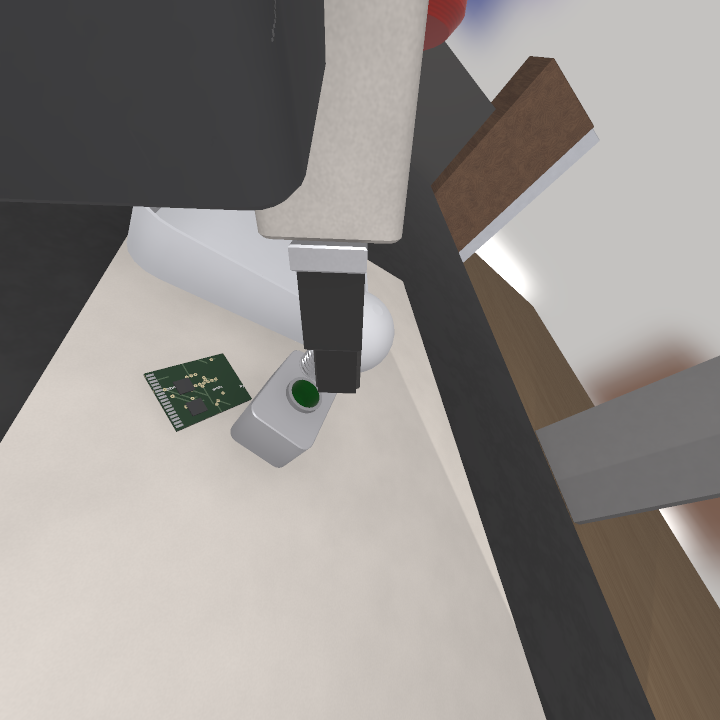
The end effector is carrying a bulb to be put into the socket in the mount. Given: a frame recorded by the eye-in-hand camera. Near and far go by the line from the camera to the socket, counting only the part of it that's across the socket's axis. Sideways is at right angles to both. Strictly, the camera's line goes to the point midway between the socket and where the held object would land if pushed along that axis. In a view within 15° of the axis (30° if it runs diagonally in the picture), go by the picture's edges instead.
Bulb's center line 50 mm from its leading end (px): [367, 318]
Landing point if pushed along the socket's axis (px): [293, 386]
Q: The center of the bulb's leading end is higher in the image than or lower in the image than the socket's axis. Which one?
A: Higher
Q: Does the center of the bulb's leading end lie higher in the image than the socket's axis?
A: Yes
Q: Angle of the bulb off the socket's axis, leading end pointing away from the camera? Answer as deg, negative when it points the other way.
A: +10
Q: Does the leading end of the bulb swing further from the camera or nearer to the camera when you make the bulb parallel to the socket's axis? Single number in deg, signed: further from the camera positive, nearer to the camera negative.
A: -10
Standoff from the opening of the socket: 0.0220 m
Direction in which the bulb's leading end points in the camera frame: [-0.57, 0.41, 0.71]
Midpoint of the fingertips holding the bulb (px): [341, 350]
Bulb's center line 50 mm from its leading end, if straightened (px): [371, 307]
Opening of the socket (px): [306, 393]
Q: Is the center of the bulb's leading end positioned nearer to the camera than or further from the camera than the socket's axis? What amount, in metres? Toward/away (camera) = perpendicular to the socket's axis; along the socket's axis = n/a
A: Nearer, 0.0028 m
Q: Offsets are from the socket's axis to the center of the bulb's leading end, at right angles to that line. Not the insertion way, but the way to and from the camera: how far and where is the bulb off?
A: 2.8 mm too close to the camera
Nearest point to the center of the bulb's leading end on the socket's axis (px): [326, 374]
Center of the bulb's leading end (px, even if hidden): [313, 366]
